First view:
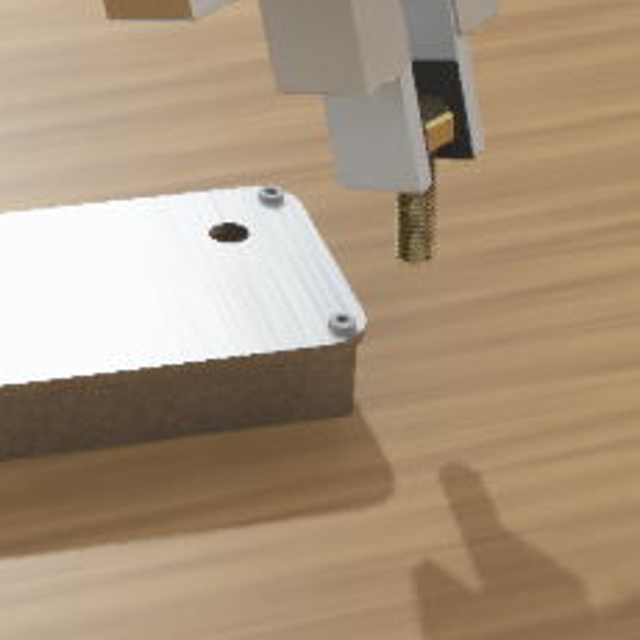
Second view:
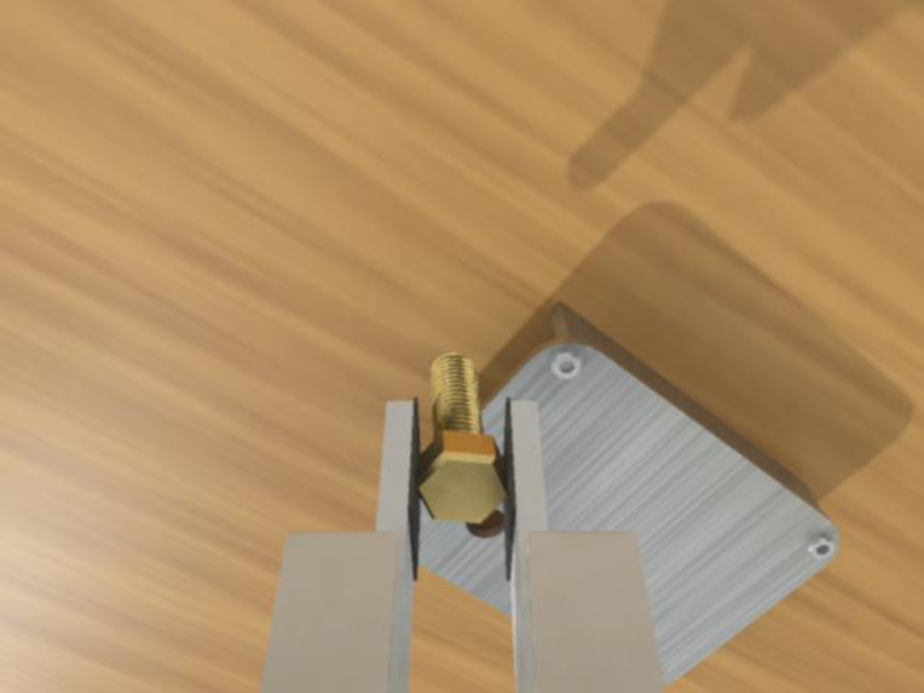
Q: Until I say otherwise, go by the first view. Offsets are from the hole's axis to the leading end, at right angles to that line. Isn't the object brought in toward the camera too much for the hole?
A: Yes
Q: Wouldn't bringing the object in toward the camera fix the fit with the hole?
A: No
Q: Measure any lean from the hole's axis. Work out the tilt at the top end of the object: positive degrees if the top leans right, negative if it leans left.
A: -4°
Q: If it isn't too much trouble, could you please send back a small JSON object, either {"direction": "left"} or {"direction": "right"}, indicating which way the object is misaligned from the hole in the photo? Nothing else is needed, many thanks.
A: {"direction": "right"}
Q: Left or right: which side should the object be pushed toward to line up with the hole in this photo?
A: left
